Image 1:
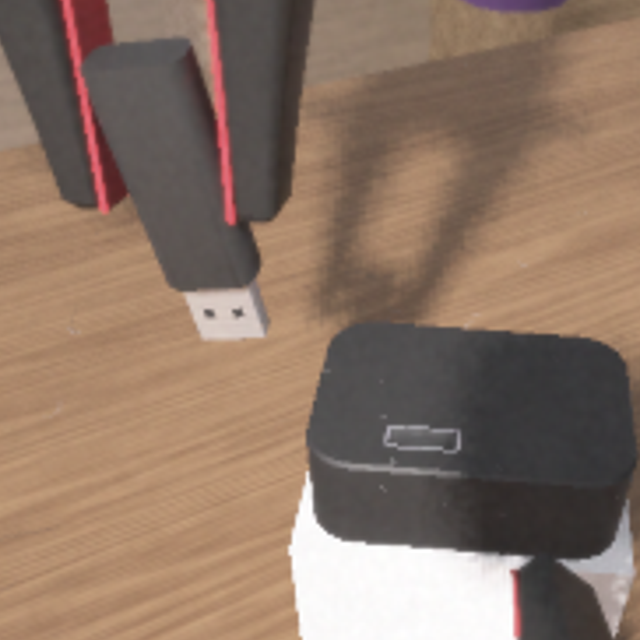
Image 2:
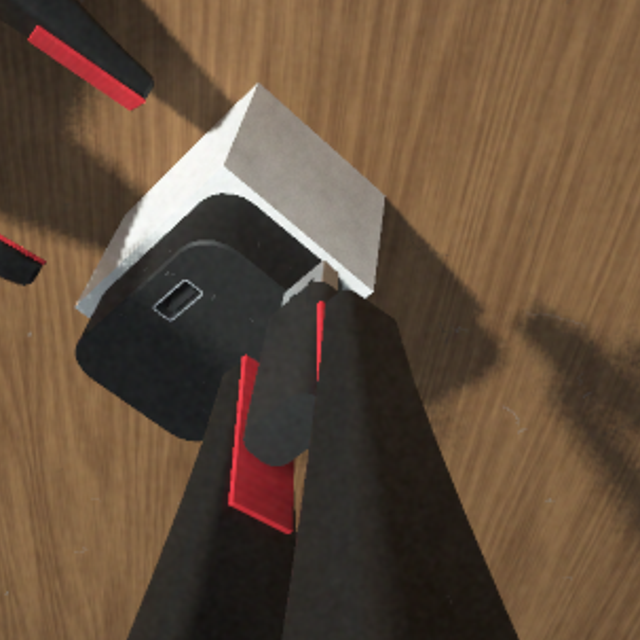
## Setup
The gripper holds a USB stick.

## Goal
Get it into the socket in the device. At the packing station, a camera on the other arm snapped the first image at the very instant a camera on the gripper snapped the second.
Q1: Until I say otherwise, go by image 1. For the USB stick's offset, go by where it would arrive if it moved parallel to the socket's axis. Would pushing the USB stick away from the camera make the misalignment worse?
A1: Yes

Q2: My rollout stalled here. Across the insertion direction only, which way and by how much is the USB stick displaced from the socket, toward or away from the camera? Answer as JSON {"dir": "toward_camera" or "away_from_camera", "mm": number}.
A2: {"dir": "away_from_camera", "mm": 18.9}
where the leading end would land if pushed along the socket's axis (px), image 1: (244, 381)
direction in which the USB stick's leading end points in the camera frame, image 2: [0.09, -0.46, 0.89]
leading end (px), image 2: (311, 283)
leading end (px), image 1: (236, 331)
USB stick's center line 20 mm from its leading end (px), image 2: (303, 335)

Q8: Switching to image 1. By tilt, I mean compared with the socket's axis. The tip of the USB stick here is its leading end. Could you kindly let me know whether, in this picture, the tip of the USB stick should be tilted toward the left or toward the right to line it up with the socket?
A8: The tip should be tilted toward the left.

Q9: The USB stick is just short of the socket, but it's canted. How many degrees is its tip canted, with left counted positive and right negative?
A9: -10°
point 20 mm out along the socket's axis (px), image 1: (425, 345)
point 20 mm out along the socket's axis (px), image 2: (153, 359)

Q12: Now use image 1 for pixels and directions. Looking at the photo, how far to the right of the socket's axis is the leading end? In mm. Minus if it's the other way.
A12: -32.2

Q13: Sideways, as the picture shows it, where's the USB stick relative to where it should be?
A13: Too far left
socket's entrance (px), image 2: (177, 300)
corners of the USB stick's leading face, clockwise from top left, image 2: (283, 293), (324, 258), (339, 273), (298, 307)
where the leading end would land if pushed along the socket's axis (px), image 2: (318, 251)
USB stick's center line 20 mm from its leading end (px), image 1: (200, 232)
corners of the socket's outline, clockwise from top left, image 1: (389, 426), (457, 431), (456, 450), (386, 445)
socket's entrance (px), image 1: (422, 438)

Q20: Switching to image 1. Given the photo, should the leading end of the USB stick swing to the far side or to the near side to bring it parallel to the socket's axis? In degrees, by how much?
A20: near side, 2°

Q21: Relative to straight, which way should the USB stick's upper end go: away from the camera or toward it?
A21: Its upper end should go away from the camera.

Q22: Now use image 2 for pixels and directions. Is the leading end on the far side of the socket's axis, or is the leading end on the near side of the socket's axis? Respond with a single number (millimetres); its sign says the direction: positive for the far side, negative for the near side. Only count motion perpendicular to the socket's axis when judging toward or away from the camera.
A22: -26.0

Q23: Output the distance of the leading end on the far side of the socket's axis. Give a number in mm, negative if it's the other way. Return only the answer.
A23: -26.0

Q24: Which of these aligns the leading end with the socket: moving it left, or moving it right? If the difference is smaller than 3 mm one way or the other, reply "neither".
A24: left

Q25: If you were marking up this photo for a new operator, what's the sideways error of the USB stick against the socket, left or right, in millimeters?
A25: Right, 26.8 mm

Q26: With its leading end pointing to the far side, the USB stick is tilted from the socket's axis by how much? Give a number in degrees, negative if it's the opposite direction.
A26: +10

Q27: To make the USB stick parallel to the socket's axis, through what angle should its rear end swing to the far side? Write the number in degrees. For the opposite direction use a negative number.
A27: +10
